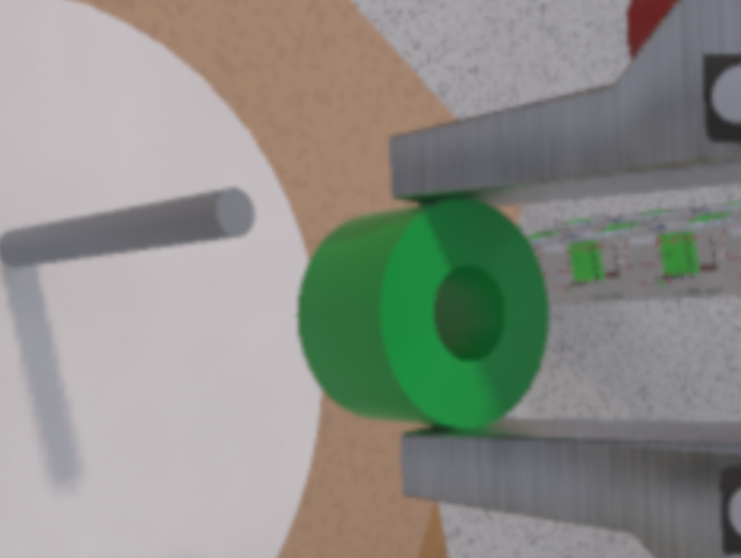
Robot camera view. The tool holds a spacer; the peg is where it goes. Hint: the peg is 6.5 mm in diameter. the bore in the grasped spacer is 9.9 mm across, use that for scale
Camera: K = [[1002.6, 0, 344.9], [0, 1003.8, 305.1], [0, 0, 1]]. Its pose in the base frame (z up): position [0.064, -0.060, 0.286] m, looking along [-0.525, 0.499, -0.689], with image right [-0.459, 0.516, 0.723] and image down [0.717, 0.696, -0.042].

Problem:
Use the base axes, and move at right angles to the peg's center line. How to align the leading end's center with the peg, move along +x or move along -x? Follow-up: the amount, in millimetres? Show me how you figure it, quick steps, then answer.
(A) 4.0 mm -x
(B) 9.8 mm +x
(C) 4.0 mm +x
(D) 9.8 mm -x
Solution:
Move toward the bottom of the picture ≈ -14.3 mm, along [0.64, 0.77, 0.00]
Move to the far side ≈ 0.8 mm, along [-0.77, 0.64, 0.00]
x: -14.3 × 0.64 + 0.8 × -0.77 = -9.8 mm
Final answer: D

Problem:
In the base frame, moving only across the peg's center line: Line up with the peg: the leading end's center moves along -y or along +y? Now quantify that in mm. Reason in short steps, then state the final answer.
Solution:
Move toward the bottom of the picture ≈ -14.3 mm, along [0.64, 0.77, 0.00]
Move to the far side ≈ 0.8 mm, along [-0.77, 0.64, 0.00]
y: -14.3 × 0.77 + 0.8 × 0.64 = -10.5 mm
Final answer: 10.5 mm -y

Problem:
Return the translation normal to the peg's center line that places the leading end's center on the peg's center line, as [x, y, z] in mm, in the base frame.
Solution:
[-9.7, -10.5, 0.0]

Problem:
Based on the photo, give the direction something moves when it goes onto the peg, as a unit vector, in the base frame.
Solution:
[0.00, 0.00, -1.00]

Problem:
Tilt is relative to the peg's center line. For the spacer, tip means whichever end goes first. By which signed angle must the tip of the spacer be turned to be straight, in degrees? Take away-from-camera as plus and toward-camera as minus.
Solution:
-10°

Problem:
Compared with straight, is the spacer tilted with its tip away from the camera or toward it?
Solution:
It's tilted with its tip away from the camera.
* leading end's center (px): (381, 316)
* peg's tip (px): (235, 212)
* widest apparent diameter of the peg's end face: 50 px
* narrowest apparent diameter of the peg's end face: 38 px
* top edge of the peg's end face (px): (233, 187)
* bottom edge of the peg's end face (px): (238, 237)
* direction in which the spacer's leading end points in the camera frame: [-0.59, 0.03, 0.81]
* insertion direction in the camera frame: [-0.72, 0.04, 0.69]
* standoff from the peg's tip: 23.8 mm
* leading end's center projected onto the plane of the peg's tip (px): (243, 322)
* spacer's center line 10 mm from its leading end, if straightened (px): (451, 313)
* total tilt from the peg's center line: 10°
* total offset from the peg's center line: 14.3 mm
